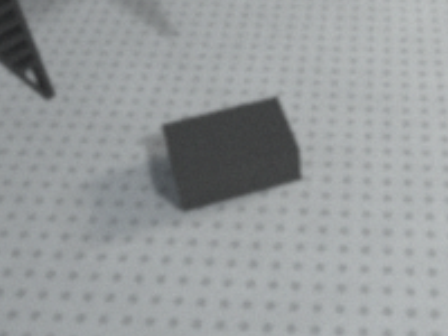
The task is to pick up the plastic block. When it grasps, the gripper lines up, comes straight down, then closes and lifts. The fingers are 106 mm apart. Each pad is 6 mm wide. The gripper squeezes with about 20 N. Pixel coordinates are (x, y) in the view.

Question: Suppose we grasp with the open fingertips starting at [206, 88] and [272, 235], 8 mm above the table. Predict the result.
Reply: It's held firmly, and lifts cleanly.
